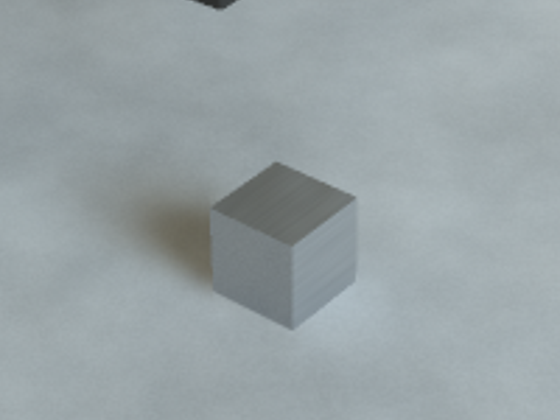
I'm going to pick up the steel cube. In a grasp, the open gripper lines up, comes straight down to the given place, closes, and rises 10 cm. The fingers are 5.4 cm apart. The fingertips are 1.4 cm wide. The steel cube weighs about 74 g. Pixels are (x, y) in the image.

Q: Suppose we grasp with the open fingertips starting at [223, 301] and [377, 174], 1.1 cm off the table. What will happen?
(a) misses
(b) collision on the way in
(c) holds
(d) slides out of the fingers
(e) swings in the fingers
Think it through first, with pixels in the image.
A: Way in: clear.
The fingers overlap it by 1.1 cm from their tips.
Width at the pads: 2.0 cm
Once gripped, the pads press on it head-on.
Weight: about 74 g
Center of mass: [284, 245], 0.1 cm horizontally from the middle of where it's gripped
The pads can hold that.
Answer: c
